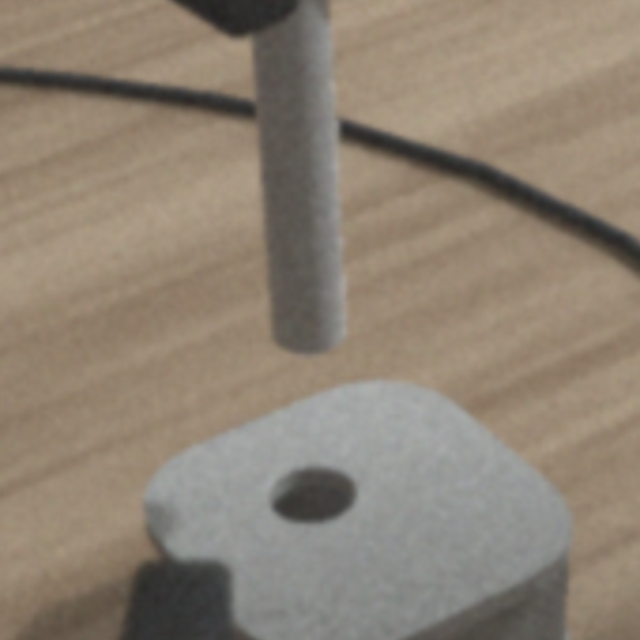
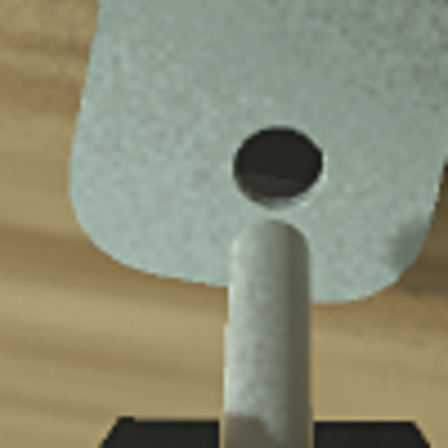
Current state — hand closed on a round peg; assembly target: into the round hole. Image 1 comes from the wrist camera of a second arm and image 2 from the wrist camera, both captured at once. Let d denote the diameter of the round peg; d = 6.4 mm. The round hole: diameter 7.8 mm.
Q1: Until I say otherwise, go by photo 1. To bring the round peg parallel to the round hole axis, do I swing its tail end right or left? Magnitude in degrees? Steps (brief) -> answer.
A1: Tip at (309, 340)
30 mm back along its center line: (290, 29)
If it were straight, that would be at (290, 29)
The difference has a component of 0.0 px left
At about 12.64 px/mm, that's 0.0 / 12.64 = 0.0 mm
Its tail end leans asin(0.0 / 30) = 0° that way
=> 0°
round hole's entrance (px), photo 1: (311, 494)
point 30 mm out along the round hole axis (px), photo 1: (293, 208)
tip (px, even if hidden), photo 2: (270, 251)
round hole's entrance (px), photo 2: (279, 168)
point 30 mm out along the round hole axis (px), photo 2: (277, 333)
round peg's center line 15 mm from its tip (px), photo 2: (269, 340)
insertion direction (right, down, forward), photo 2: [-0.01, -0.32, 0.95]
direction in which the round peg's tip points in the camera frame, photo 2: [-0.01, -0.32, 0.95]
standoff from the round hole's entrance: 16.5 mm
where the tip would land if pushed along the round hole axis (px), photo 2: (272, 166)
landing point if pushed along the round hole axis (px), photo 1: (317, 492)
